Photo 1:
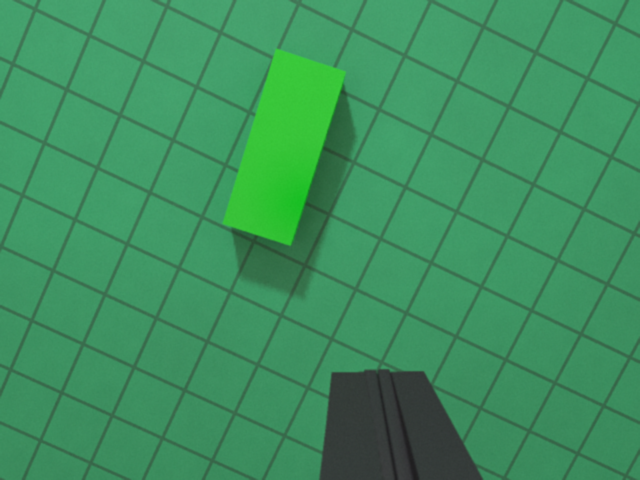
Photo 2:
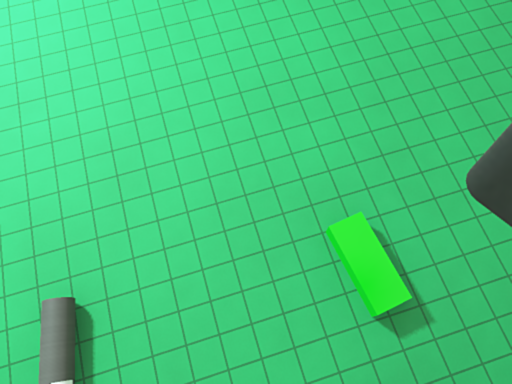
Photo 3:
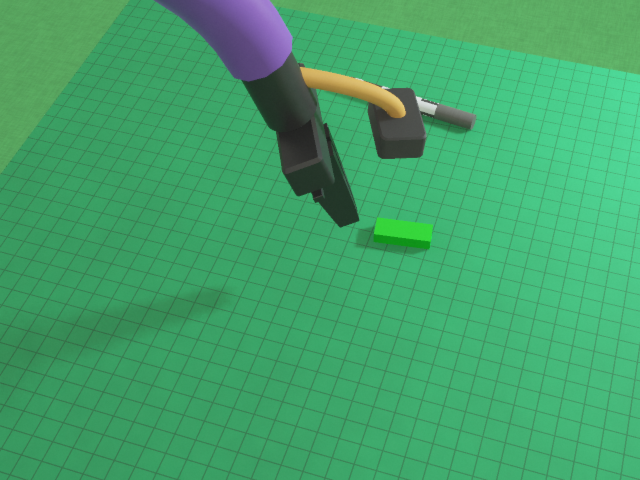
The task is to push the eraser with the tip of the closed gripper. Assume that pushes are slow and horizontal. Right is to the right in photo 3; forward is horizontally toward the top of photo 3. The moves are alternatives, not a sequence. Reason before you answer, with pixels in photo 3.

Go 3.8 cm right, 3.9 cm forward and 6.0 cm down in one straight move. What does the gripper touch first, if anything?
Path of the gripper's tip: (348, 218) to (388, 229)
Height above the table: 5.9 cm to -0.2 cm
After 6.2 cm, a finger hits the eraser at (373, 234).
Answer: The eraser

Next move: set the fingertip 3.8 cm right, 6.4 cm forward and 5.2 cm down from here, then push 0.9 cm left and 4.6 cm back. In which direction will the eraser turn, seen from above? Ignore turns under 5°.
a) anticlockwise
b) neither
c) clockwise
Center of mass: (403, 233)
Path: (387, 204) to (380, 240)
Looking along the push, its line passes 1.9 cm right of the center of mass.
Pushing on the right turns it counterclockwise.
Answer: a

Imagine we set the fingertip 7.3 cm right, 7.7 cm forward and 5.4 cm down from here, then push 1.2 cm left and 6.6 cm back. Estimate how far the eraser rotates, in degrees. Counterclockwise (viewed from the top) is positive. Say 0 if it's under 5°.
Center of mass: (403, 233)
Path: (423, 195) to (414, 247)
Looking along the push, its line passes 1.2 cm left of the center of mass.
Pushing on the left turns it clockwise.
Answer: -58

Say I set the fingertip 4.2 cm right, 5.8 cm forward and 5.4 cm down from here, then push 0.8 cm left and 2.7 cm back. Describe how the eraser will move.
Center of mass: (403, 233)
Path: (392, 209) to (385, 231)
Looking along the push, its line passes 1.7 cm right of the center of mass.
Pushing on the right turns it counterclockwise.
Answer: It slides, and turns counterclockwise by about 40° (seen from above).

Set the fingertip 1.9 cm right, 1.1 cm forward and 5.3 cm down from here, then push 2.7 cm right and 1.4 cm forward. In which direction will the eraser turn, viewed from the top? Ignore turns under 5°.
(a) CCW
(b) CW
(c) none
Center of mass: (403, 233)
Path: (368, 247) to (397, 235)
The line of the push goes through the center of mass.
The fingertip meets that side 51° from head-on, so it slides along it, and the force ends up left of the center of mass.
That turns it clockwise.
Answer: b
